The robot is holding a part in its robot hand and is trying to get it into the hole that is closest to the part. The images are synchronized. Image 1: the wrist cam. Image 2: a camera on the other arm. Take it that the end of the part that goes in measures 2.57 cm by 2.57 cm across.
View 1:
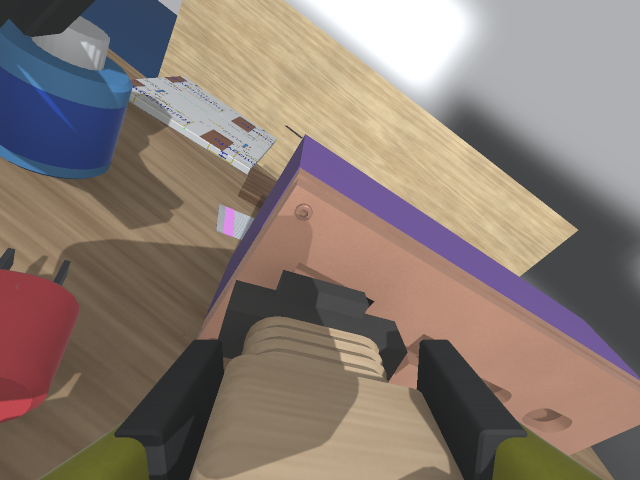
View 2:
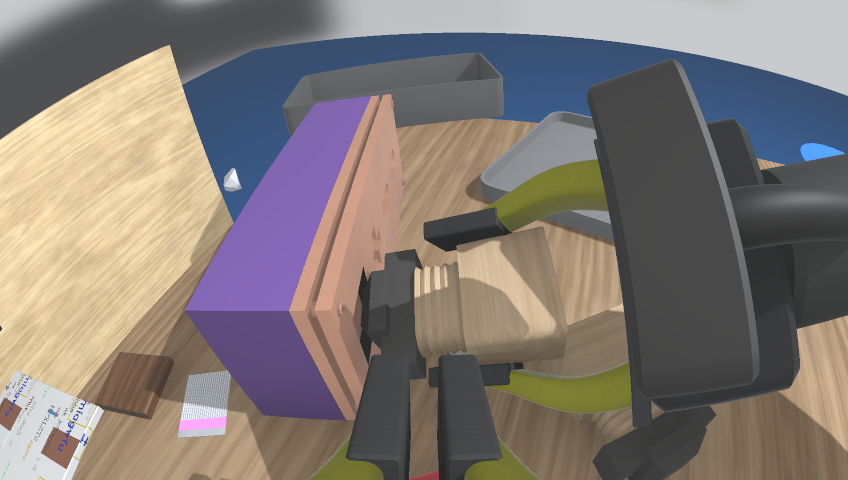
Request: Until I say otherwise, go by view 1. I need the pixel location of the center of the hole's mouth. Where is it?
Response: (314, 310)
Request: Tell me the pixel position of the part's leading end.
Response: (310, 304)
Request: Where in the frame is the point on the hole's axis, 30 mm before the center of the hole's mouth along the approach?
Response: (312, 392)
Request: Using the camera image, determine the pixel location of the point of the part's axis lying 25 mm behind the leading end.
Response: (313, 364)
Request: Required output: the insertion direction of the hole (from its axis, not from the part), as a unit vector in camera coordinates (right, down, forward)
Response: [0.00, -0.55, 0.84]
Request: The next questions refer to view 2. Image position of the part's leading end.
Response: (368, 317)
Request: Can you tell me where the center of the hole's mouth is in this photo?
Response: (365, 316)
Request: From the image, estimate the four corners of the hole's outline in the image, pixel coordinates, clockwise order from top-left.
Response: (363, 265), (375, 312), (368, 365), (352, 320)
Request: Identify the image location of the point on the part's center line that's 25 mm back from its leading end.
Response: (429, 310)
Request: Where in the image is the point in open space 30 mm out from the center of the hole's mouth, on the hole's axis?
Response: (439, 313)
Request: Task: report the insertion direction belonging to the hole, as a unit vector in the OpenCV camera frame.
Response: [-0.99, 0.06, 0.08]
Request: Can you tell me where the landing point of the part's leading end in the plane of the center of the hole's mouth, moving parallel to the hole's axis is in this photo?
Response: (362, 317)
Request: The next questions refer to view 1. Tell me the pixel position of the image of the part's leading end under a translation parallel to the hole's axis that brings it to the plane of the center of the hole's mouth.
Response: (310, 299)
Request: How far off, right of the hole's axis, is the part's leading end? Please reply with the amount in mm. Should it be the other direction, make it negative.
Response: -1.4
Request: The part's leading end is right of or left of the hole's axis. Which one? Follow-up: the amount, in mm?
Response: 1.4 mm left
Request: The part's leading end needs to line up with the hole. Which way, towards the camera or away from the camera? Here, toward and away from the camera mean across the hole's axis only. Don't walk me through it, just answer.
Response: away
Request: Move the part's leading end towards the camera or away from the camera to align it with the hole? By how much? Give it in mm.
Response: 4.9 mm away
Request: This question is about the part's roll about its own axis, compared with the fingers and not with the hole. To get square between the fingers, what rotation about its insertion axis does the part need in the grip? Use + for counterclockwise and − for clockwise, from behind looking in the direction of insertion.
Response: 20.4°
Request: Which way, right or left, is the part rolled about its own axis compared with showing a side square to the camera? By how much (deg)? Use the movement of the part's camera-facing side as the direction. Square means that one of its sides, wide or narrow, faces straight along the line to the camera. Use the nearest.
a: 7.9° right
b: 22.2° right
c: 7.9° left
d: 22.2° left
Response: b
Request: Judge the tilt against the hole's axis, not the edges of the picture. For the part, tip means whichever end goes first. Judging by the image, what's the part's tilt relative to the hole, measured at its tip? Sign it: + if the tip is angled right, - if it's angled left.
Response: -3.6°
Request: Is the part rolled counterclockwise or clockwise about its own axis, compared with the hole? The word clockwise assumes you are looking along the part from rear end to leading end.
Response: counterclockwise
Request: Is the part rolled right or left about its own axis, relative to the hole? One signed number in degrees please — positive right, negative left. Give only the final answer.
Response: -12.6
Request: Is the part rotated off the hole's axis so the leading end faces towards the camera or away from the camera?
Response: away
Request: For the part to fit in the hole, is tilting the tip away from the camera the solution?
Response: No
